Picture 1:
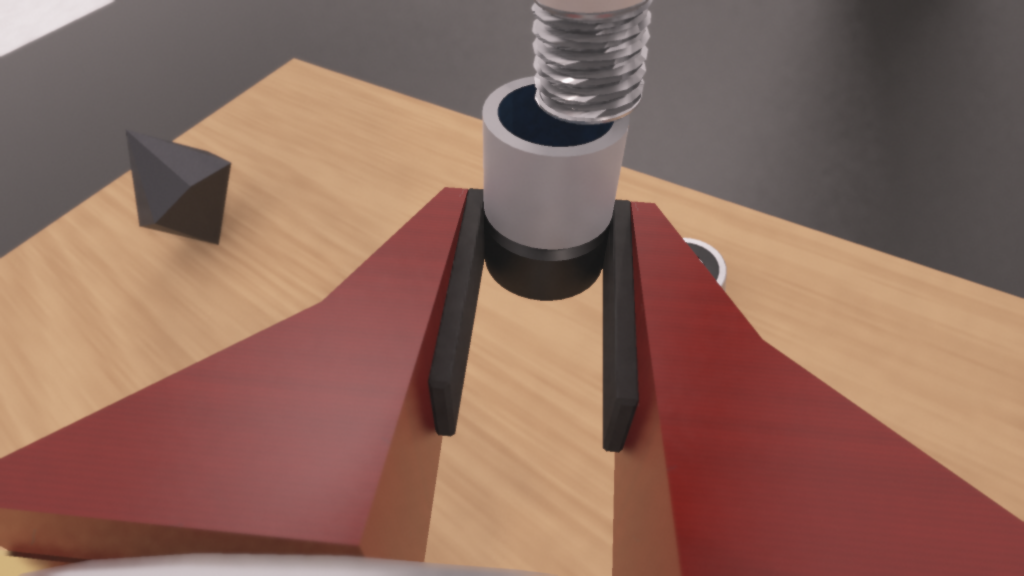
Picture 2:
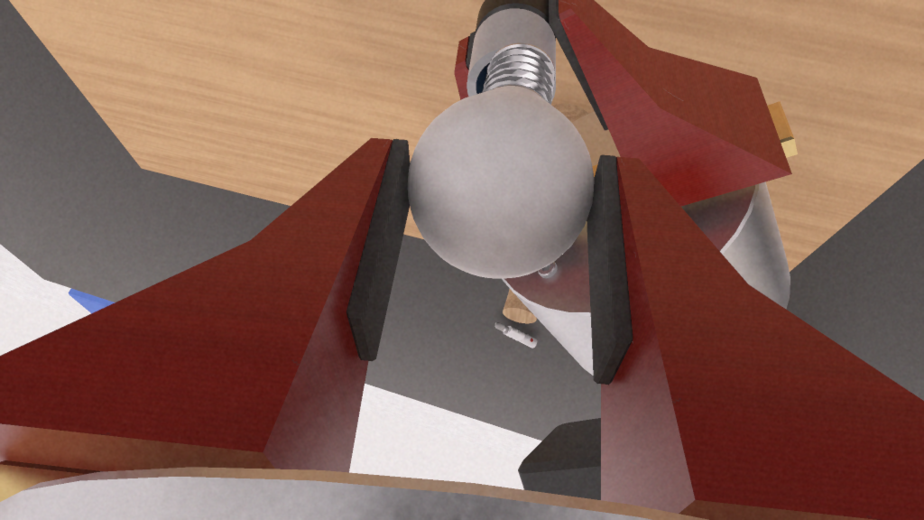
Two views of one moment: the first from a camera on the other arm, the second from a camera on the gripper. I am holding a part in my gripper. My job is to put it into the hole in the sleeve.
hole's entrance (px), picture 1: (555, 112)
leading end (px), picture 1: (588, 97)
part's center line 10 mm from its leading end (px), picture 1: (591, 6)
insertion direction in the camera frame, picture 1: [-0.02, 0.67, 0.74]
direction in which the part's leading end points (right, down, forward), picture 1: [0.06, 0.68, 0.73]
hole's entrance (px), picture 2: (511, 88)
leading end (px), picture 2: (521, 71)
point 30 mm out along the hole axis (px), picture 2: (500, 209)
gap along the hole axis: 0.6 mm
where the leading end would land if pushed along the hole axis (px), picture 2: (521, 69)
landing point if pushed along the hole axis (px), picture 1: (588, 102)
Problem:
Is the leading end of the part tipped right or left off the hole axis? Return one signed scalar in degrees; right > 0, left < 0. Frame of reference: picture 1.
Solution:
5
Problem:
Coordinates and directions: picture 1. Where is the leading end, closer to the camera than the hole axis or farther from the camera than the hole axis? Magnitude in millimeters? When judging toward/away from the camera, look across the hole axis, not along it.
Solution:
farther, 2.6 mm
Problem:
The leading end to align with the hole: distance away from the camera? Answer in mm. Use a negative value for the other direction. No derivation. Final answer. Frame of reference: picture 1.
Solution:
-2.6
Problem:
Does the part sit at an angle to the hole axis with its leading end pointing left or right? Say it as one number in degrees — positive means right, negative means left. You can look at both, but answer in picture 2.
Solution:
4
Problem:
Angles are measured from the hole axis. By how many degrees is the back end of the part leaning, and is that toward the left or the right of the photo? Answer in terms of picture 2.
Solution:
4°, toward the left.
